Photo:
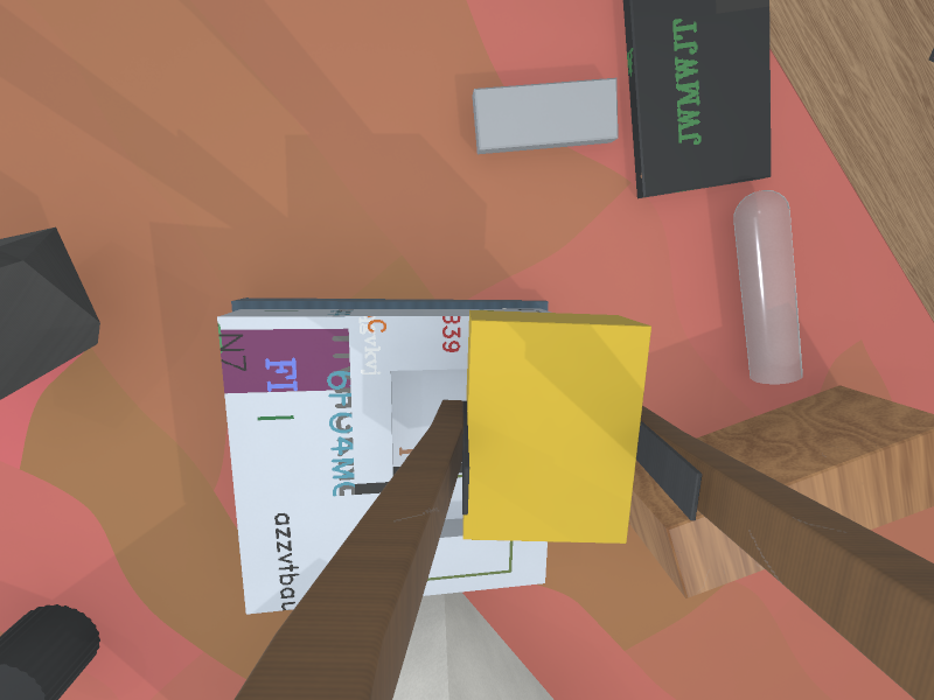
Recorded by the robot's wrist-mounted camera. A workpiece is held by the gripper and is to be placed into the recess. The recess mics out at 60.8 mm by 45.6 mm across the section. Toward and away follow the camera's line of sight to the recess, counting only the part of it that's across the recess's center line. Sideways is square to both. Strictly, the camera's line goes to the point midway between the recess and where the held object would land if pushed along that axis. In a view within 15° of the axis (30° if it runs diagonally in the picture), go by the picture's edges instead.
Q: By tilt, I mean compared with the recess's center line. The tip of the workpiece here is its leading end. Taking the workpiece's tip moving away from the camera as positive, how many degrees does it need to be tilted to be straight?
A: -5°

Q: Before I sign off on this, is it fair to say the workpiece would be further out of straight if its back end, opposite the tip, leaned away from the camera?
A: No

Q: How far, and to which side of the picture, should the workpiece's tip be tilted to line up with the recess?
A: 7° to the left

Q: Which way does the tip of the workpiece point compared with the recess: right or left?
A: Right

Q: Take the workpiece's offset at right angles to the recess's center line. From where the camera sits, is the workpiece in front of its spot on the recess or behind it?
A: in front

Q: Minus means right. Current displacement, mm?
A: -29.3 mm

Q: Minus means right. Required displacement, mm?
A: 29.3 mm

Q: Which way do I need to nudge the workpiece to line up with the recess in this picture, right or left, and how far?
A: Left, 29.3 mm
